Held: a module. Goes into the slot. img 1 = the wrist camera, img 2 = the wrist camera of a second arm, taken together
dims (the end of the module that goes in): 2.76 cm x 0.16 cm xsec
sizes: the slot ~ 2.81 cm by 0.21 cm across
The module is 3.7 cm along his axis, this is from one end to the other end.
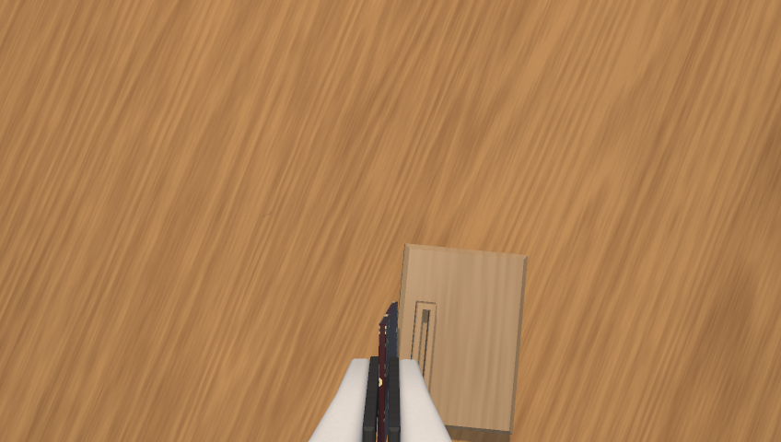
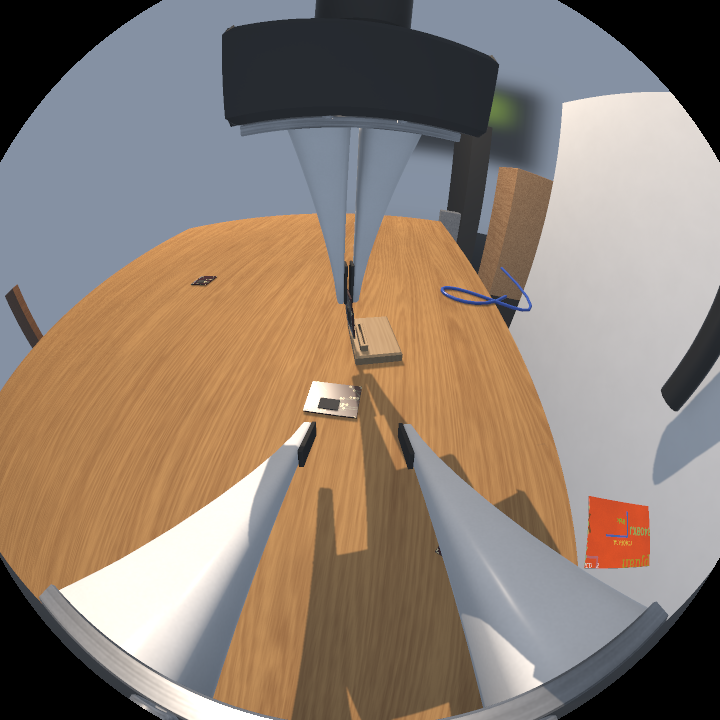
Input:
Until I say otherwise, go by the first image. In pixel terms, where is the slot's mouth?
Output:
[422, 357]

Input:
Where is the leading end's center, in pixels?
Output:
[394, 349]

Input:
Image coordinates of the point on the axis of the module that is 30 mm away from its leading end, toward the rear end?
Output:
[384, 377]

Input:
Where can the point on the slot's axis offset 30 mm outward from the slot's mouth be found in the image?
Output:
[429, 383]

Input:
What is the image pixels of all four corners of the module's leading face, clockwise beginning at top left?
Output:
[392, 301], [398, 301], [396, 396], [391, 396]

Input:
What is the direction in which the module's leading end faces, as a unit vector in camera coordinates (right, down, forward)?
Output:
[0.09, 0.01, 1.00]

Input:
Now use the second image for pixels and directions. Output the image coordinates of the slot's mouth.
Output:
[361, 333]

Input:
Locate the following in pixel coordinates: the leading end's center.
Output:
[350, 328]

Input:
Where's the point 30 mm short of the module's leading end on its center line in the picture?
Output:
[347, 298]

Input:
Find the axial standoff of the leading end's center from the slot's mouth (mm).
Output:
4 mm

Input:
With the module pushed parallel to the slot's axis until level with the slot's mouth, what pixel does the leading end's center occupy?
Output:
[351, 332]

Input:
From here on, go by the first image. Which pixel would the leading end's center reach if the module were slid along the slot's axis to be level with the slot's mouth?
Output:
[394, 346]

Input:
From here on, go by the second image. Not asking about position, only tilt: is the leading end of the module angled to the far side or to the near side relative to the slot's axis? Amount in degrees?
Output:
Far side, 3°

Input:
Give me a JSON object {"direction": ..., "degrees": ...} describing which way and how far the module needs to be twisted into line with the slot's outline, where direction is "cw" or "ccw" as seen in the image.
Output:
{"direction": "cw", "degrees": 5}

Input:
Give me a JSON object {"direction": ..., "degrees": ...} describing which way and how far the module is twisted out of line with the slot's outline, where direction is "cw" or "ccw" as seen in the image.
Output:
{"direction": "ccw", "degrees": 5}

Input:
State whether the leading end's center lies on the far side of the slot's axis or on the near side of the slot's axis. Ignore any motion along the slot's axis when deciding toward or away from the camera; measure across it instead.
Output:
Far side

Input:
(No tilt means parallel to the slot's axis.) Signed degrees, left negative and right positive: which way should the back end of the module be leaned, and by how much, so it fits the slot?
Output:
+4°

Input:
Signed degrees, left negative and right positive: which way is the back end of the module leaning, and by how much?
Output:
-4°

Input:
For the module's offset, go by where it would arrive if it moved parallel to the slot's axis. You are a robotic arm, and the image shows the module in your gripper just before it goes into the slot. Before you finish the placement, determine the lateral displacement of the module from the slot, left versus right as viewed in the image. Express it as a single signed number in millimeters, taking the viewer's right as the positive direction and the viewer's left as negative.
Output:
-9 mm

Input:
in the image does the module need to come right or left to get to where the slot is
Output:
right

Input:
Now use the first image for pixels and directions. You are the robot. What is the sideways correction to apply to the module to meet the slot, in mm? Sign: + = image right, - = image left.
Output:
+8 mm

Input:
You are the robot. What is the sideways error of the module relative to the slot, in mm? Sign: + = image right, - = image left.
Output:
-8 mm
